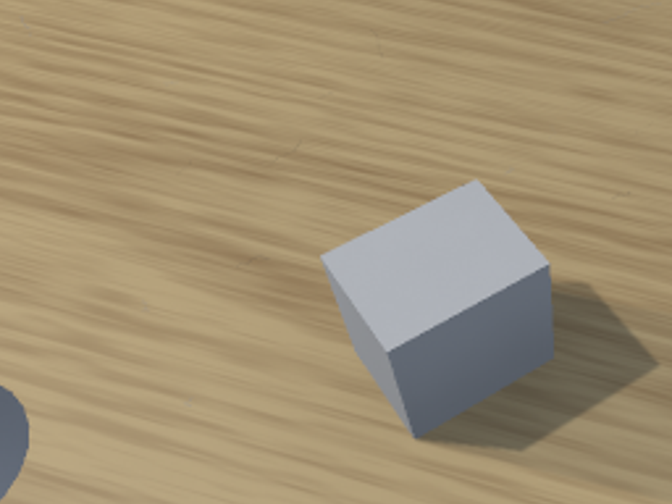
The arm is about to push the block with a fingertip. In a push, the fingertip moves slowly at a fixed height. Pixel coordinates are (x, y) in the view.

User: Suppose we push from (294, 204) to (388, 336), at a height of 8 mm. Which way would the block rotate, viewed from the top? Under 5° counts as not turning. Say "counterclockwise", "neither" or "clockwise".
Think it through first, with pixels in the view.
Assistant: In the view, it goes mostly down.
The center of mass is at (445, 310). Projected to the push's height, it's at (450, 334).
The push's line passes left of the center of mass.
Pushing down, left of the center of mass, turns it counterclockwise.
Answer: counterclockwise
